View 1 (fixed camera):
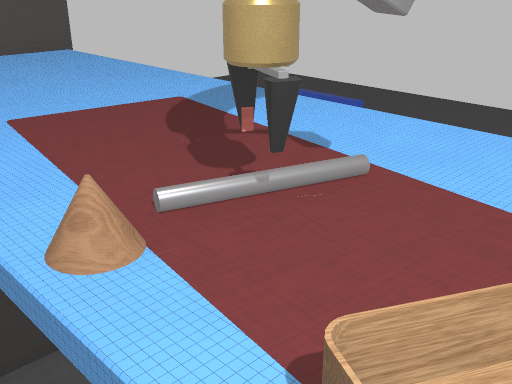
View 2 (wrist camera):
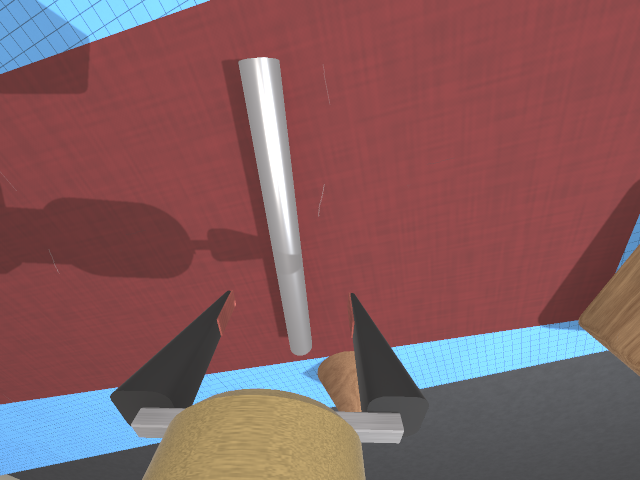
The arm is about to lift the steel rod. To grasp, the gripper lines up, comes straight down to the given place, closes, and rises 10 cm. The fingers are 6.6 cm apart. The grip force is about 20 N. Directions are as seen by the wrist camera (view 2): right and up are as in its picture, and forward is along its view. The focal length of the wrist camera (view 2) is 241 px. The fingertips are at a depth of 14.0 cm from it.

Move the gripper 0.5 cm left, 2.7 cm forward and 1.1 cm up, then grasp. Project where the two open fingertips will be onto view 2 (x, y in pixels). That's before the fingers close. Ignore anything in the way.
(241, 271) and (336, 273)

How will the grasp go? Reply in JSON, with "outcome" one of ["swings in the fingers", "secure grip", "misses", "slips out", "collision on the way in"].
{"outcome": "misses"}

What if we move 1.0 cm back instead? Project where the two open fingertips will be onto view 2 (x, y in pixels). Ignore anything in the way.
(228, 301) and (349, 304)

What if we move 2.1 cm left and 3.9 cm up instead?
(199, 230) and (312, 232)

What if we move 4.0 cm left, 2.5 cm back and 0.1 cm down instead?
(132, 310) and (270, 313)

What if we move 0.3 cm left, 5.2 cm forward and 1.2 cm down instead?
(254, 296) and (337, 298)
